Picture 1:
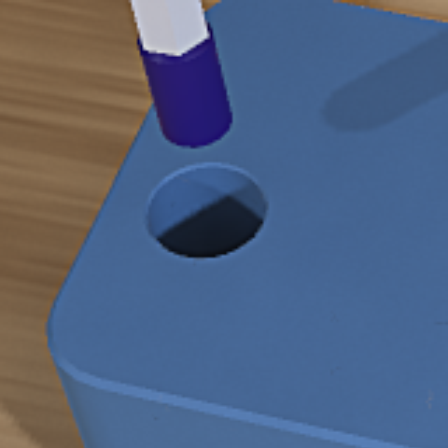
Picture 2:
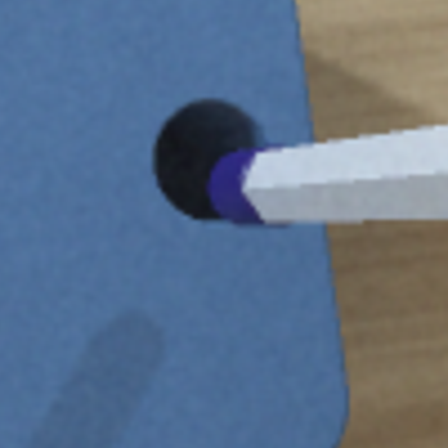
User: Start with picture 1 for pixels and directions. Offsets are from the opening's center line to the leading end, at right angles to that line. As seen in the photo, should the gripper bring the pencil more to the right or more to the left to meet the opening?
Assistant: It should bring it more to the left.
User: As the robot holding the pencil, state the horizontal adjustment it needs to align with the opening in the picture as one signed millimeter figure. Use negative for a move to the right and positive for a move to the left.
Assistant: +1.4 mm
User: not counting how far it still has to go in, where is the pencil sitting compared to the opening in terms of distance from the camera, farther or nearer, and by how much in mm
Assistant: farther, 4.0 mm
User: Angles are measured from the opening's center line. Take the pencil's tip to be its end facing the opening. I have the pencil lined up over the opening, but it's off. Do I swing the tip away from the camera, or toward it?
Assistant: Away from the camera.
